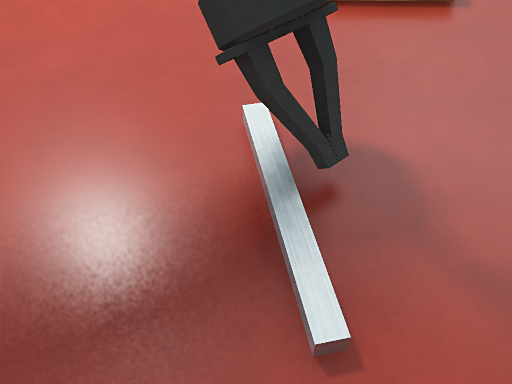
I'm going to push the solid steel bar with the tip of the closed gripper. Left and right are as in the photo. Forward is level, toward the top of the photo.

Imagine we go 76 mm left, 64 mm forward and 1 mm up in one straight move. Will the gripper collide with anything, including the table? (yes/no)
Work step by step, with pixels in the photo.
Path of the gripper's tip: (333, 162) to (226, 105)
Height above the table: 16 mm to 17 mm
After 31 mm, a finger hits the solid steel bar at (281, 147).
Answer: yes
